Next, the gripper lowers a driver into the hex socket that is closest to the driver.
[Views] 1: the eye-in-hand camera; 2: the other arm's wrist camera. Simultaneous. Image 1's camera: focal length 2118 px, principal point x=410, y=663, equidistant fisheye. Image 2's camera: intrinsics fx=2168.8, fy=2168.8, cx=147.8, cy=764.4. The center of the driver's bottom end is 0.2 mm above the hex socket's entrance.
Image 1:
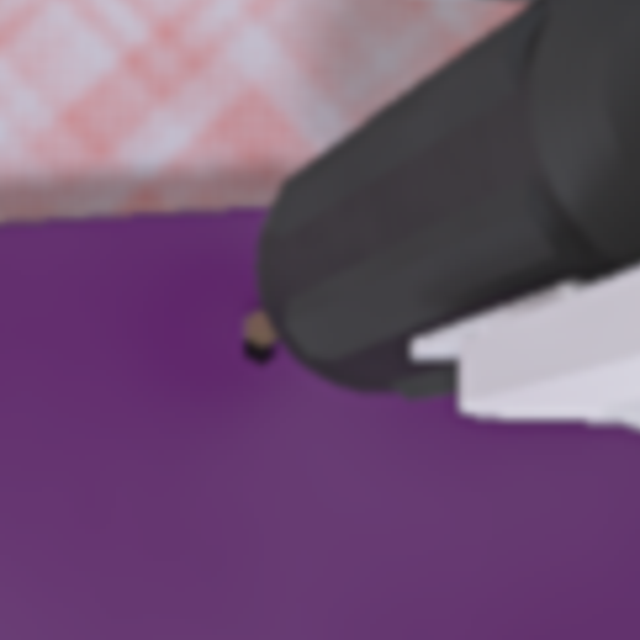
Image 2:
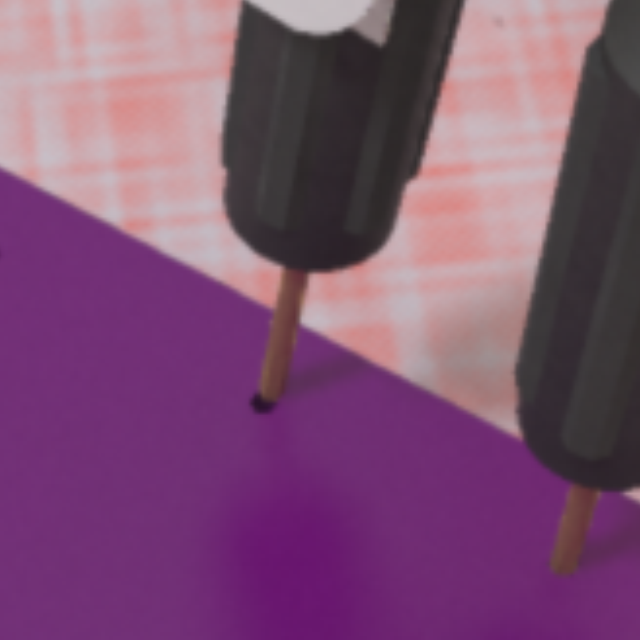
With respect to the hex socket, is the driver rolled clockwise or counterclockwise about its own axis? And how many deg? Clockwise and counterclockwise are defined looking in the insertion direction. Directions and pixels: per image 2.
Unclear from this view: probably between 10.0° clockwise and 26.0° counterclockwise. A closer look or another angle would help.
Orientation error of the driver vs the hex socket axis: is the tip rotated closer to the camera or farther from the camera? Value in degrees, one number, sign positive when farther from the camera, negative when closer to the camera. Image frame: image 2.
-1.3
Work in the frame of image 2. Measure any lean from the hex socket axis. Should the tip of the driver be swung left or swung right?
It should be swung right.
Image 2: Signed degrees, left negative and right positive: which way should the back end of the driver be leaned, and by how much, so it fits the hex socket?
-5.3°
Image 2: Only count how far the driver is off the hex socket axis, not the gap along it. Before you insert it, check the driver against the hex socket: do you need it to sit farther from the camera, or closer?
Closer
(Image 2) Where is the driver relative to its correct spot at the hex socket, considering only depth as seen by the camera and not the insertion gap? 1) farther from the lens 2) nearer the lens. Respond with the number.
1
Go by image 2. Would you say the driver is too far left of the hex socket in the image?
No
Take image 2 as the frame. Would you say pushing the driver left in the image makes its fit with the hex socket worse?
No
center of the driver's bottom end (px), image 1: x=260, y=328
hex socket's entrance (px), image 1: x=260, y=347
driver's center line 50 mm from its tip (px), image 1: x=434, y=242
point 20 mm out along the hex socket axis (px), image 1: x=305, y=335
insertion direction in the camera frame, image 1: [-0.26, -0.09, 0.96]
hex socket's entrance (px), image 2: x=263, y=402
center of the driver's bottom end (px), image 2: x=271, y=392
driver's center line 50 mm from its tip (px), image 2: x=328, y=117
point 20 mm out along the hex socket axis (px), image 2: x=268, y=306
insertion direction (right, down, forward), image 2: [0.02, 0.43, 0.90]
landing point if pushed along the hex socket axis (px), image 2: x=271, y=393
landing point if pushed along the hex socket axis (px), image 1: x=259, y=328
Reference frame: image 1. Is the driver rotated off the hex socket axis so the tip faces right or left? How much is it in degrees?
left, 3.6°
